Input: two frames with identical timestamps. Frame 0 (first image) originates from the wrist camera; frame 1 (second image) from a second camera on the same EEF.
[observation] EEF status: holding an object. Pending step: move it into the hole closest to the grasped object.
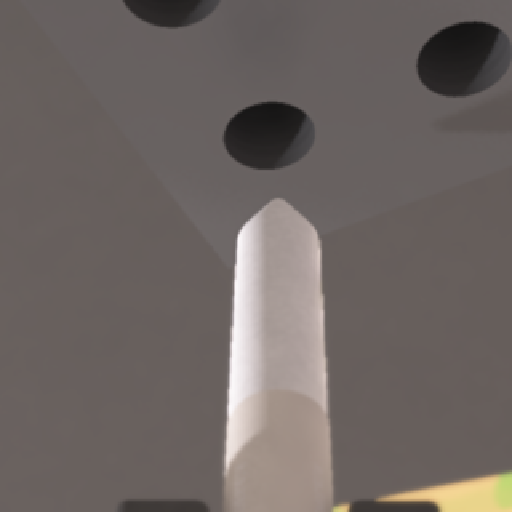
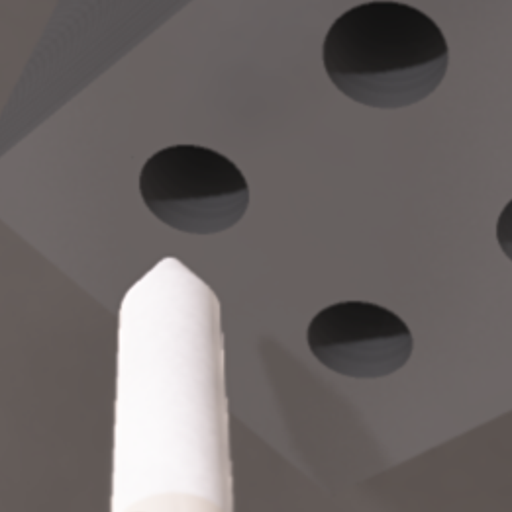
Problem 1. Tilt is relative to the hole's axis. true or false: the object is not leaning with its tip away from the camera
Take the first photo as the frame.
false
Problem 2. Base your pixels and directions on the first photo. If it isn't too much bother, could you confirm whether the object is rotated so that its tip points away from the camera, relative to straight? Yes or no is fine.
Yes
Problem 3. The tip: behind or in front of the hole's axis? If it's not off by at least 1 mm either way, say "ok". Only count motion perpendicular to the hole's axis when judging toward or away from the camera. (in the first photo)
ok
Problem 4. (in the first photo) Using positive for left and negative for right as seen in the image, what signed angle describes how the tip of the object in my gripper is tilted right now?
-3°
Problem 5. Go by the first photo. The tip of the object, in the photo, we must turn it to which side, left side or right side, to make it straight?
left
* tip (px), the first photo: x=278, y=206
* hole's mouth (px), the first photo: x=269, y=136
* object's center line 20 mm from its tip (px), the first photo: x=278, y=310
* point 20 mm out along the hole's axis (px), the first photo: x=283, y=261
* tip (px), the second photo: x=170, y=268
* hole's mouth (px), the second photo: x=193, y=190
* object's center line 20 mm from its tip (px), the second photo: x=171, y=394
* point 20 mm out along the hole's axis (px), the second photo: x=149, y=325
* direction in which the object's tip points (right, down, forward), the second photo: [0.00, -0.56, 0.83]
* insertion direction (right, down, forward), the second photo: [0.21, -0.68, 0.70]
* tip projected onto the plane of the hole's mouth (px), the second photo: x=195, y=191
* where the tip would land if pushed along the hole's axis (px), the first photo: x=270, y=135
